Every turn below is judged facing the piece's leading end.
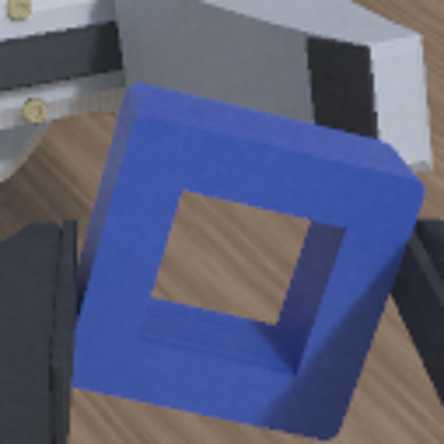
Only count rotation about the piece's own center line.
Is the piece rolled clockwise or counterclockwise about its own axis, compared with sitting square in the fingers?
counterclockwise

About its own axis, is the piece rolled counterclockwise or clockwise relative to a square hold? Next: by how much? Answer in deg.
15° counterclockwise
